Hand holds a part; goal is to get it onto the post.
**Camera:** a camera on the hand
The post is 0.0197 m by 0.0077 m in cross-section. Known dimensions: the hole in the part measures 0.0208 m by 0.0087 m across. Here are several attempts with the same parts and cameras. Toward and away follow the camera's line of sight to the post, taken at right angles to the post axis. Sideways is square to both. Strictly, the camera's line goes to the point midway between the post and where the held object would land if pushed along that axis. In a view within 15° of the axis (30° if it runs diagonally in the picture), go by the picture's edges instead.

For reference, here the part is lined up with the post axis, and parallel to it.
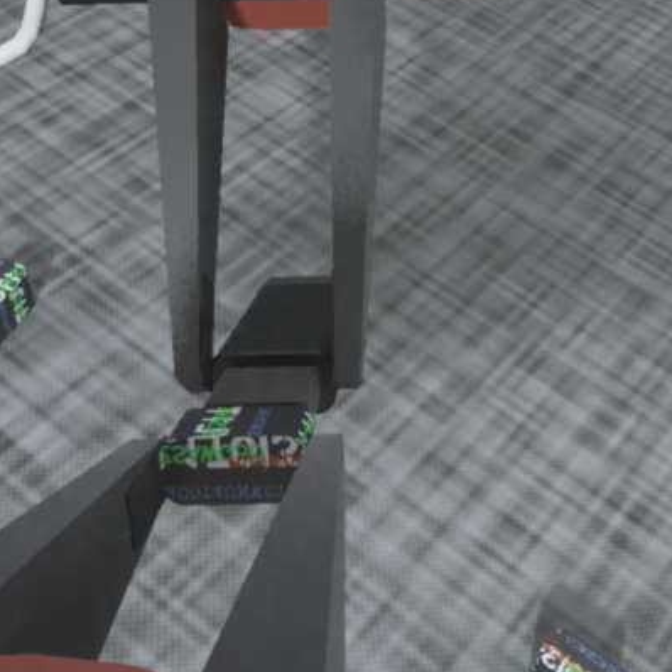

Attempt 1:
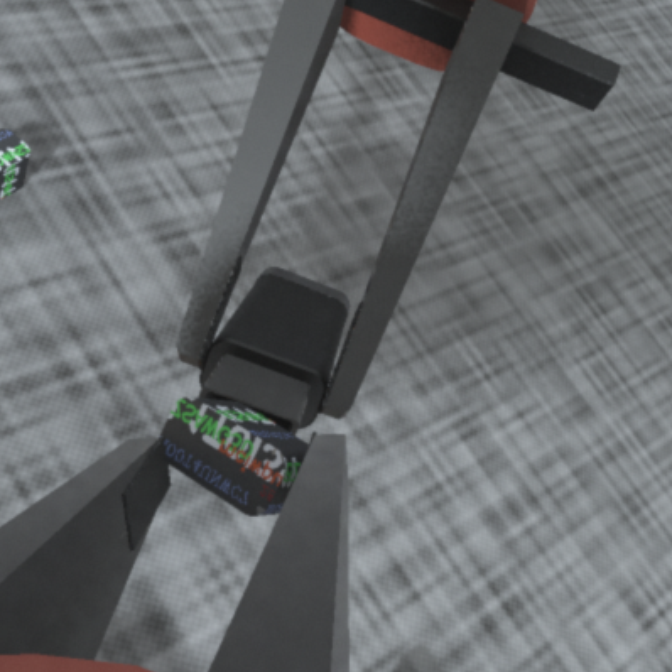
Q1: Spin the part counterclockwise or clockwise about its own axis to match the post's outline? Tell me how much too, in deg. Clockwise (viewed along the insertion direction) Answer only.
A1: Counterclockwise, 2.4°

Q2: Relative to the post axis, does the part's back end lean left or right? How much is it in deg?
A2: Left, 28.7°

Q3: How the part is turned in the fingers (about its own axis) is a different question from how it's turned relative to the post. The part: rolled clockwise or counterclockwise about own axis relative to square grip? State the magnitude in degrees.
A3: Clockwise, 29.9°

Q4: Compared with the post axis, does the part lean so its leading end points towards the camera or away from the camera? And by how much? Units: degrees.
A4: Away, 12.0°

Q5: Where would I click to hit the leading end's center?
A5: [266, 456]

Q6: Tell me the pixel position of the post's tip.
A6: [245, 421]

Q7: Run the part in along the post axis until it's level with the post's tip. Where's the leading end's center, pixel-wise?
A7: [275, 433]

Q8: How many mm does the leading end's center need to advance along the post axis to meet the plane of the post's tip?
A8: 11.4 mm

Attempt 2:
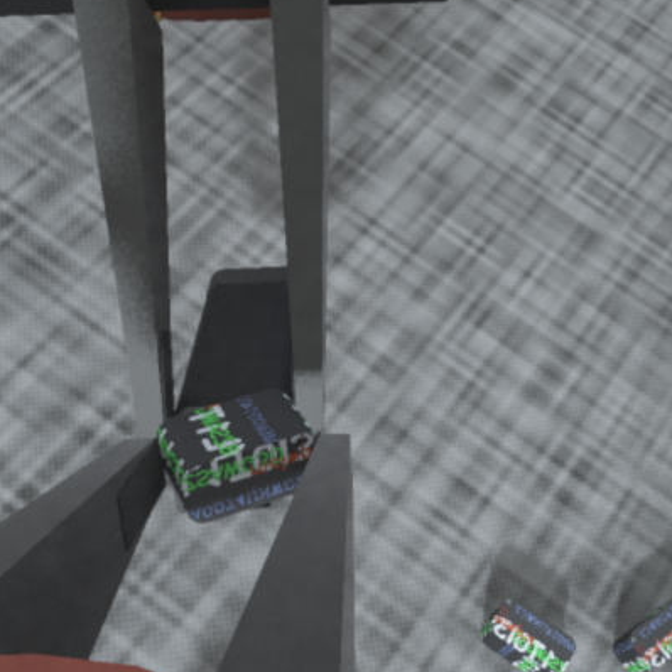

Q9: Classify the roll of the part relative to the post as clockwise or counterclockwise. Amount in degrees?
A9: 0.0°

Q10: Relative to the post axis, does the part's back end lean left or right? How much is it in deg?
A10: Right, 24.7°

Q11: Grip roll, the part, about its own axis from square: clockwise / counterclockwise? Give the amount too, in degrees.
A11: Clockwise, 1.6°

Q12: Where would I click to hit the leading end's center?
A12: [225, 430]

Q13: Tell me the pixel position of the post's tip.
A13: [225, 495]

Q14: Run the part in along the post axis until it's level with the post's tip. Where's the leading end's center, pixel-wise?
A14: [229, 407]

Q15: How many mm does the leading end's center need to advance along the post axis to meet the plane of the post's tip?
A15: 7.7 mm

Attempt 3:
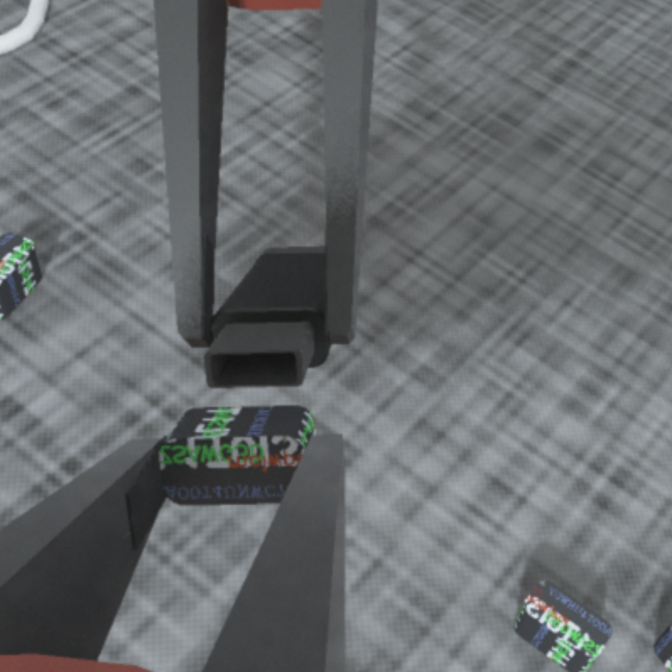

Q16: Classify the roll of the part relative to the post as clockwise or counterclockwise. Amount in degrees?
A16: 0.0°

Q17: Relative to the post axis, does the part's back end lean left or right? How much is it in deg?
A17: 0.0°

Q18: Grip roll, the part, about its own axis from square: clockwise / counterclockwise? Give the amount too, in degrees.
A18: 0.0°

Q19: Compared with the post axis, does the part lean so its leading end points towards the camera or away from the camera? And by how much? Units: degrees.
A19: 0.0°

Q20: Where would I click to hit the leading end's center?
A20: [249, 437]

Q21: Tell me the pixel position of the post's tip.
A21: [253, 369]

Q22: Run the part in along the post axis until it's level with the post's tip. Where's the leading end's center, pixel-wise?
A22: [268, 393]

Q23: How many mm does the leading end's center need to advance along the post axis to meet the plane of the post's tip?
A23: 24.2 mm

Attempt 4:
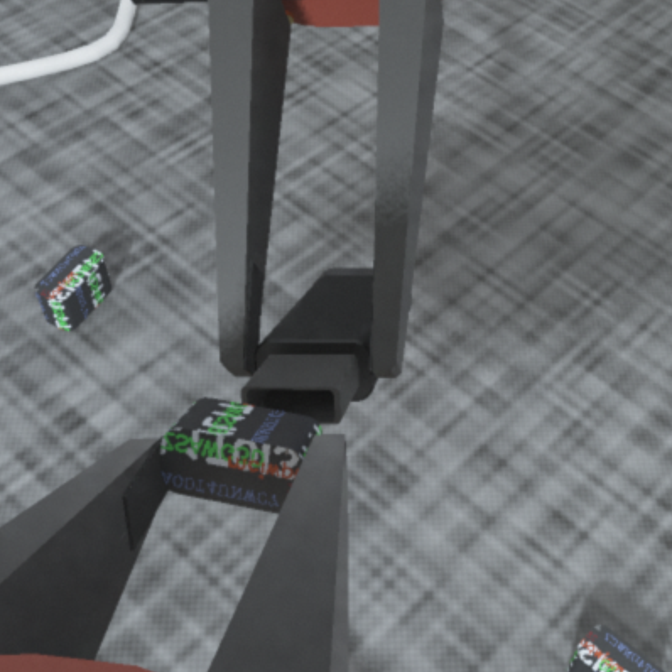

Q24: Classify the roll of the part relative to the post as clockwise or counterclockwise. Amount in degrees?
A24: Clockwise, 11.0°

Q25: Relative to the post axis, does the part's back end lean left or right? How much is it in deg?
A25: 0.0°

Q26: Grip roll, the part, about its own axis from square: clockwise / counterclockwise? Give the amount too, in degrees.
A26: Clockwise, 10.9°

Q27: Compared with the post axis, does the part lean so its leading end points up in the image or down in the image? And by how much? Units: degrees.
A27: Up, 0.2°

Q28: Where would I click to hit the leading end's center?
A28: [255, 437]

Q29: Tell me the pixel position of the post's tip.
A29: [290, 405]

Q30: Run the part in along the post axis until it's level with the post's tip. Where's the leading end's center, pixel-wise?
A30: [276, 406]

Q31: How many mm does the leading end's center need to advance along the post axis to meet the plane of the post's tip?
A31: 16.2 mm

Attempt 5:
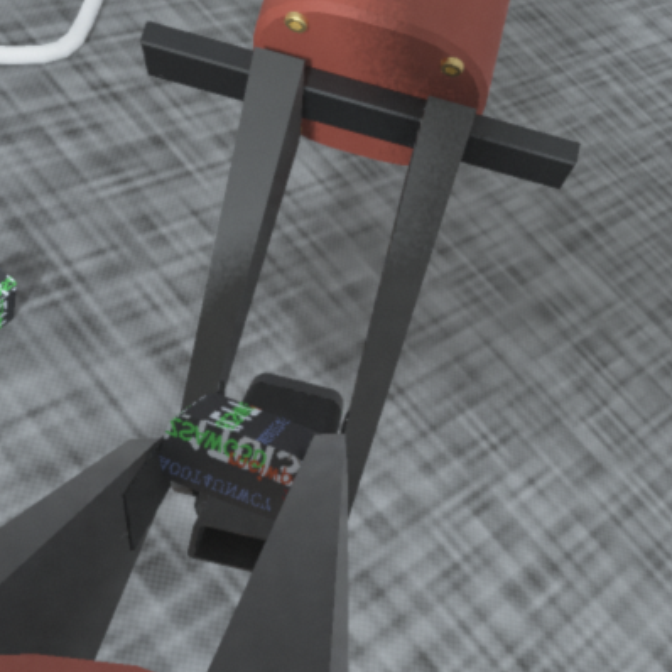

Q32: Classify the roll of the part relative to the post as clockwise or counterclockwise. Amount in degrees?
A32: Clockwise, 4.5°

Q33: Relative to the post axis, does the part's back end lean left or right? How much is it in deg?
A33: Left, 8.0°

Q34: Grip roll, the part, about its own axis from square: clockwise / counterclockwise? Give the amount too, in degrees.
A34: Clockwise, 21.2°

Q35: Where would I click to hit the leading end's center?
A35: [256, 441]

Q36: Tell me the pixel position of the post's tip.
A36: [241, 551]

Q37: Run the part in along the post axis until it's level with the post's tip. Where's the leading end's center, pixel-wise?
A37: [257, 438]

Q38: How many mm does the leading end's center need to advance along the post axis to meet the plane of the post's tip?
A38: 1.8 mm

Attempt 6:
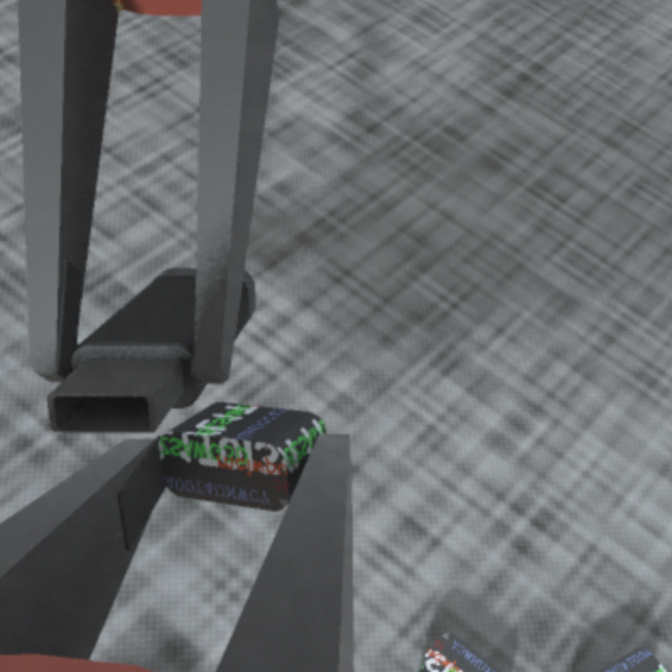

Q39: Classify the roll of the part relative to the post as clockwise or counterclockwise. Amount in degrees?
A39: Counterclockwise, 1.9°

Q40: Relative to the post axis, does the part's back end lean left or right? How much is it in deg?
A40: Left, 20.6°

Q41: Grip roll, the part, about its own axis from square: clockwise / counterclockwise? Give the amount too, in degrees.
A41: Counterclockwise, 0.2°

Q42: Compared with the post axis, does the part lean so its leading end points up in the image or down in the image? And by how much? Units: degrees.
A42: Up, 1.3°

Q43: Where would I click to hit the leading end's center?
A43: [267, 437]

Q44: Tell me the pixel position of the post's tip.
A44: [101, 413]

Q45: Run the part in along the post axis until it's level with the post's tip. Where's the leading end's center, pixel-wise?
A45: [271, 427]

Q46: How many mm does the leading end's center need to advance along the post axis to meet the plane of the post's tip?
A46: 5.1 mm

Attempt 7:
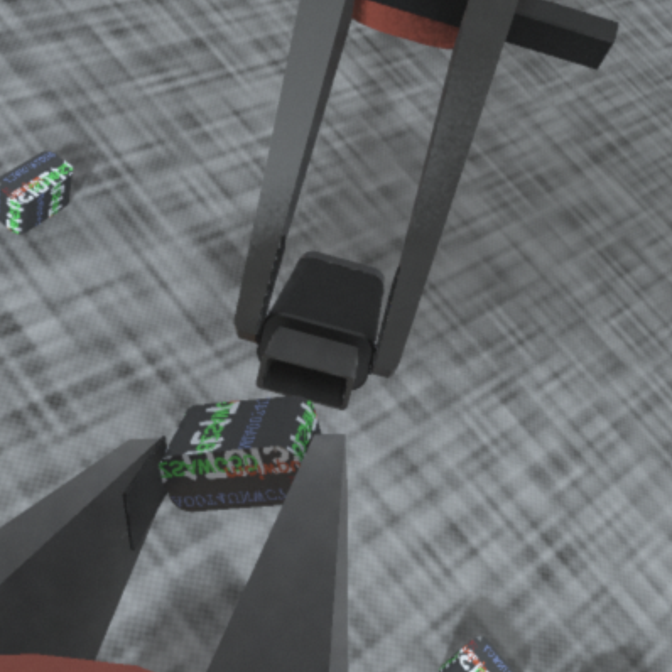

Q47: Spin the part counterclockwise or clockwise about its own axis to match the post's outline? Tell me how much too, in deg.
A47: Clockwise, 24.8°

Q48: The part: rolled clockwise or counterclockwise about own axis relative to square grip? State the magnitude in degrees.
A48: Counterclockwise, 8.3°

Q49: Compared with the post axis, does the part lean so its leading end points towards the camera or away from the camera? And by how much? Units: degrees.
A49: Towards, 15.2°

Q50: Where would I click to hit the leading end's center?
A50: [253, 427]

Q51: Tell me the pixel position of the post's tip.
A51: [304, 382]

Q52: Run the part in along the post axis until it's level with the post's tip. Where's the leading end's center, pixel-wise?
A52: [276, 376]

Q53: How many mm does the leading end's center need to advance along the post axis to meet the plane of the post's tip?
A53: 29.2 mm
